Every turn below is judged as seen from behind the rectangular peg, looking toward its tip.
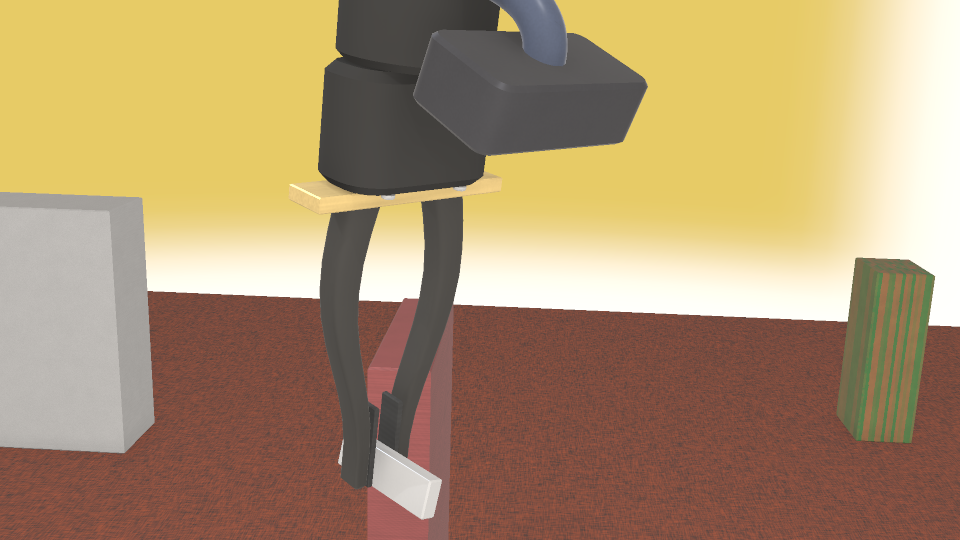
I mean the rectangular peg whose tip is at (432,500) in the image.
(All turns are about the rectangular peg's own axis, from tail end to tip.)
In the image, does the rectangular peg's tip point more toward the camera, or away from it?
Toward
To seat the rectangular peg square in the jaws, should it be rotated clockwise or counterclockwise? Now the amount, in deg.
Clockwise, 11.9 deg
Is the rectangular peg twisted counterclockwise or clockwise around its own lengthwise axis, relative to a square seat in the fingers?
Counterclockwise
